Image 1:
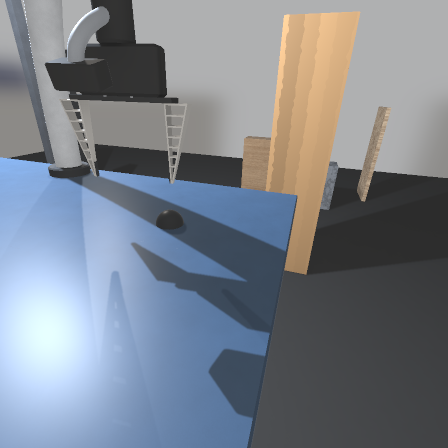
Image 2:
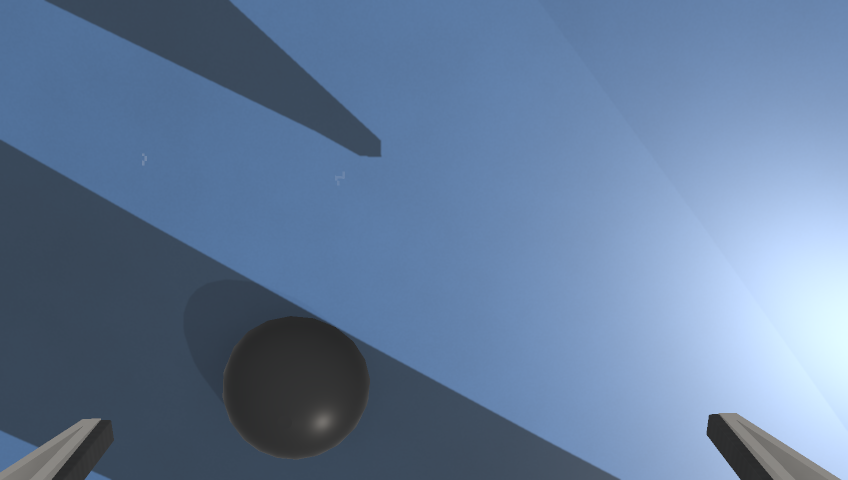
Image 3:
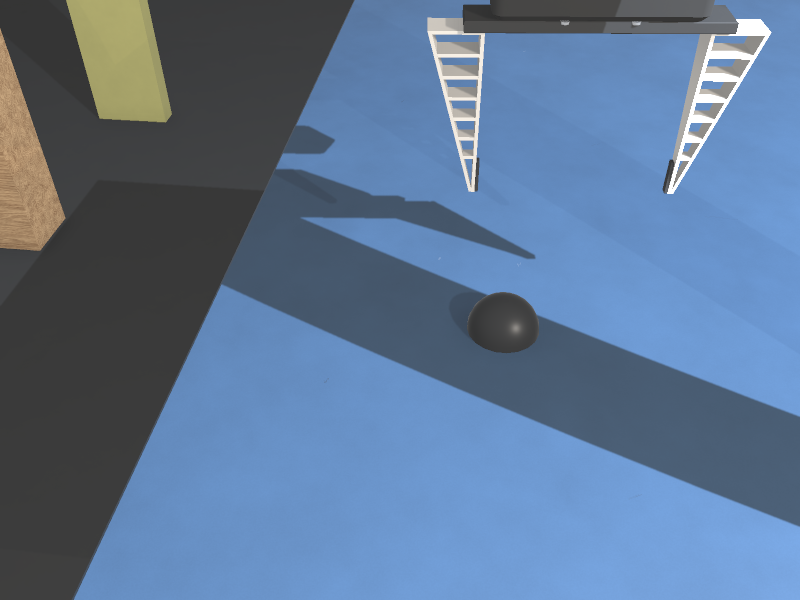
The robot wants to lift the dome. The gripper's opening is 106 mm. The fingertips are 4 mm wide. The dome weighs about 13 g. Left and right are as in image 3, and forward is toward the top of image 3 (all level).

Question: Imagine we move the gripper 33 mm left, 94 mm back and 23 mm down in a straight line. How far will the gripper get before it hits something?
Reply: All the way
